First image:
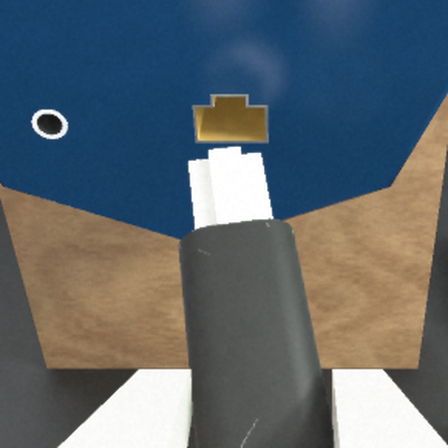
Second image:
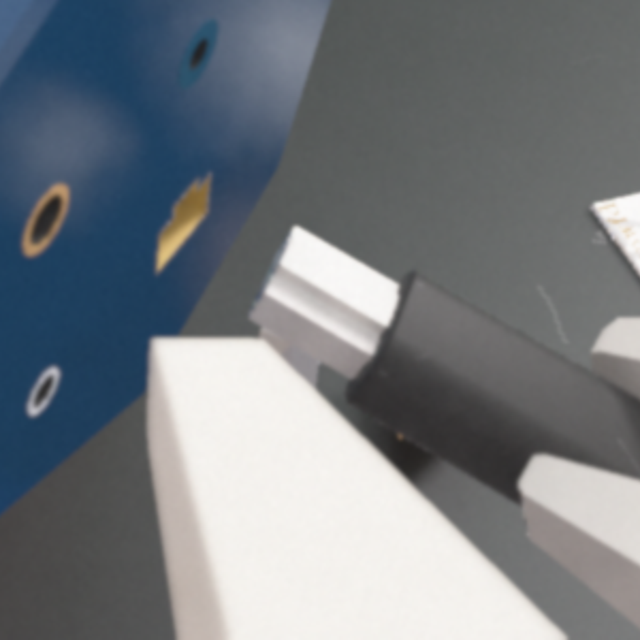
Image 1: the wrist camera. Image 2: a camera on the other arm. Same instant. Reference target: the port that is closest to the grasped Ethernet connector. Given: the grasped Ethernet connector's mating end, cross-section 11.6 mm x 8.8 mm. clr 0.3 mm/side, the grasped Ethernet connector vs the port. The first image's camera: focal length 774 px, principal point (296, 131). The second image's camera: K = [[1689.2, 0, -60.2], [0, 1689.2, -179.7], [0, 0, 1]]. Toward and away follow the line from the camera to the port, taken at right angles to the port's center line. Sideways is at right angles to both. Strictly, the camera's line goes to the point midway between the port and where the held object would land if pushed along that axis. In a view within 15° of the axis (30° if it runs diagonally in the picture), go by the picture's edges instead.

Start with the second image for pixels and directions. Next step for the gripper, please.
Tilt the grasped Ethernet connector's rear end 19.0° towards the camera, pivoting on its tip. Then guide it straight in.
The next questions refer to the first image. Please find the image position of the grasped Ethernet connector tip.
(225, 168)
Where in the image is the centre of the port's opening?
(231, 124)
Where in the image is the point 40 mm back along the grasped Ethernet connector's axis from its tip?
(260, 408)
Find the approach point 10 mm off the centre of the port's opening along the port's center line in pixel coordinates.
(226, 157)
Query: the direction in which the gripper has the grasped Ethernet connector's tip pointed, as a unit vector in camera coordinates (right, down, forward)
[-0.17, -0.76, 0.63]
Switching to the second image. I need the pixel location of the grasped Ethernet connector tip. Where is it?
(271, 271)
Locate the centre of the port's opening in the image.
(183, 223)
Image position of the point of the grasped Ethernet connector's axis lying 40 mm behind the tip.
(561, 441)
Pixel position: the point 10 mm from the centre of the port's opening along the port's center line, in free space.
(249, 259)
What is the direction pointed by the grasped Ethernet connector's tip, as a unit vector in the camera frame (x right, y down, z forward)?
[-0.86, -0.47, 0.21]
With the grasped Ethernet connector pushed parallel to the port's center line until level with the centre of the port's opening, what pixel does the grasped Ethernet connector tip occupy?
(183, 223)
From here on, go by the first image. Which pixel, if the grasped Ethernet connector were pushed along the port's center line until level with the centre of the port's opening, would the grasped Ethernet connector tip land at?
(231, 124)
